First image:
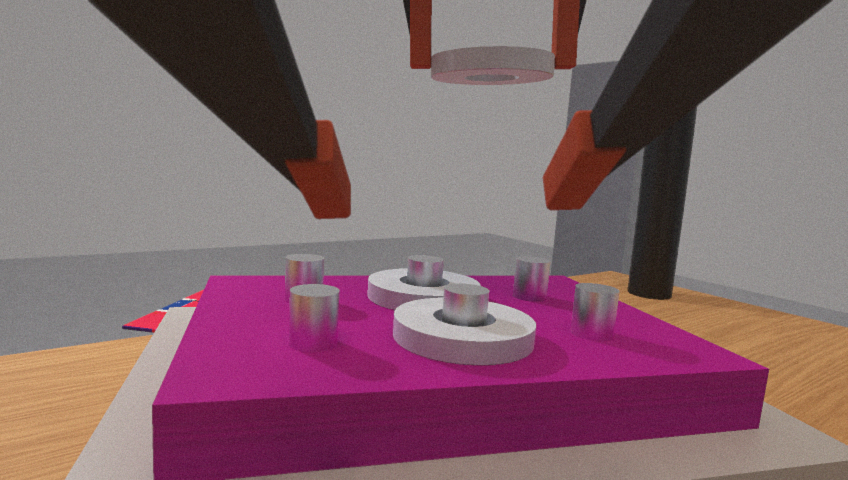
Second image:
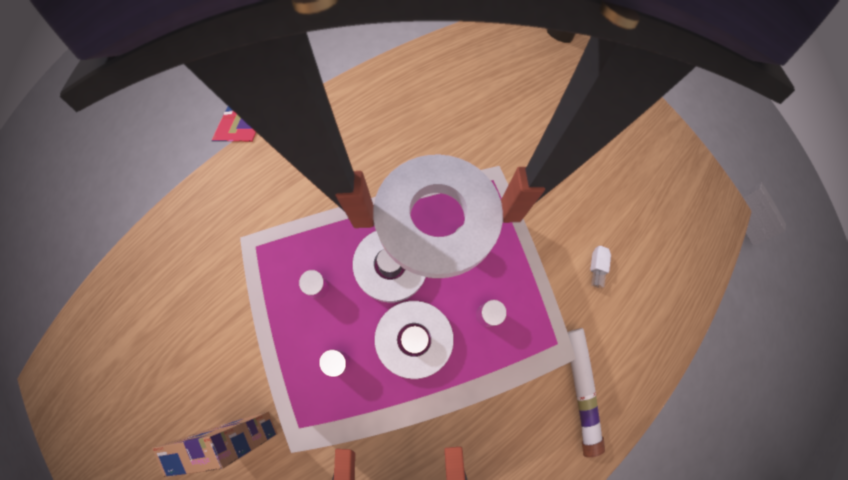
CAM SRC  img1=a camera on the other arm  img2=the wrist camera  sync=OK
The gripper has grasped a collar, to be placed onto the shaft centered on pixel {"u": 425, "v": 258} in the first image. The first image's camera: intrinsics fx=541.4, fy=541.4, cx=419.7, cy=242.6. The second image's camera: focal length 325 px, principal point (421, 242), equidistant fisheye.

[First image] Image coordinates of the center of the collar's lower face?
(491, 77)

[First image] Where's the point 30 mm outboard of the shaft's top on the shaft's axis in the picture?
(431, 180)

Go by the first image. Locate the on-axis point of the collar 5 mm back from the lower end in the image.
(491, 63)

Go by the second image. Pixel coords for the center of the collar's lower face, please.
(437, 217)

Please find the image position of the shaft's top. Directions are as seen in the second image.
(389, 259)

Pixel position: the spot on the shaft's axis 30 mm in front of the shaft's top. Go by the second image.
(387, 242)

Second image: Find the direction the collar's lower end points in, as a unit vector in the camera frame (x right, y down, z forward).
[0.00, 0.31, 0.95]

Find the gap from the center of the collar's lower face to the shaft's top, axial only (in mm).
68

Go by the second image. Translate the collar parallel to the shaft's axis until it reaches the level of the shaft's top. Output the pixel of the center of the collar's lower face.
(424, 264)

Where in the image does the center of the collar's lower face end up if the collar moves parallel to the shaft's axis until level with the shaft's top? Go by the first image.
(476, 263)

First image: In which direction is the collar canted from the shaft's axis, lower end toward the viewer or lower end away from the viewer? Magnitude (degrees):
0°

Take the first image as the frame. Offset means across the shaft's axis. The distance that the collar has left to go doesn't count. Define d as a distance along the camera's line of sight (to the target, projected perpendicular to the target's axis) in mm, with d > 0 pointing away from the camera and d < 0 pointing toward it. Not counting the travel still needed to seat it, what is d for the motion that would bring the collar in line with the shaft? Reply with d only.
2

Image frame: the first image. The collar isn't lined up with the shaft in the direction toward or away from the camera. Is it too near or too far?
Too near

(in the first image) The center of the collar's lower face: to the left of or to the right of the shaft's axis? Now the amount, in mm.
19 mm right

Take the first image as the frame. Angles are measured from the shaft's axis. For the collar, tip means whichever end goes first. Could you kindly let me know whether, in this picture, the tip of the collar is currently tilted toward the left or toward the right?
The tip is tilted toward the right.

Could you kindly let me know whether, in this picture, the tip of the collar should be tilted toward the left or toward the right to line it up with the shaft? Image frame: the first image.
The tip should be tilted toward the left.

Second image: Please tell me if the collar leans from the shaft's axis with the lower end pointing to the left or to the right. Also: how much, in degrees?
3° right

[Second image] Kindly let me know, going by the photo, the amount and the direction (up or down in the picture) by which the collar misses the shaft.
Down, 3 mm

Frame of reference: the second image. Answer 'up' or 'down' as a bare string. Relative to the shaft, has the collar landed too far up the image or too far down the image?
down

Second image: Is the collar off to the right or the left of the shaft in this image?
The right

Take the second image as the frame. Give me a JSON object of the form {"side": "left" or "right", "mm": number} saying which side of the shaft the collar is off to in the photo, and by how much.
{"side": "right", "mm": 19}
